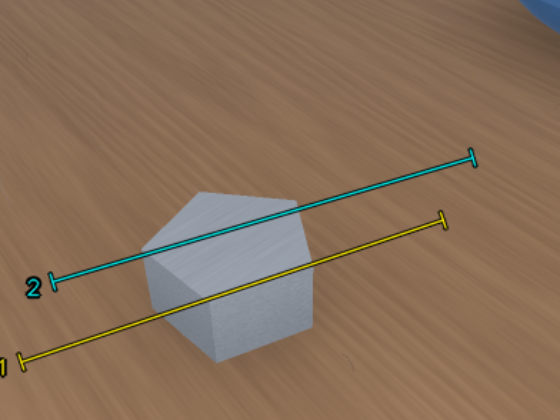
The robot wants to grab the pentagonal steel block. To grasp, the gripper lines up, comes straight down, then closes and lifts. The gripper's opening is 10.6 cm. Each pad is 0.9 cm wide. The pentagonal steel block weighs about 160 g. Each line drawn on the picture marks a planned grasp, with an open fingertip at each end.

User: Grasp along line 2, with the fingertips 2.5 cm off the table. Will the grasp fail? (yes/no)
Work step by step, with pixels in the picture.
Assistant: Open fingertips: (52, 281) and (472, 157)
Way in: clear.
Between the pads: nothing. They close 0.5 cm short of it.
Answer: yes
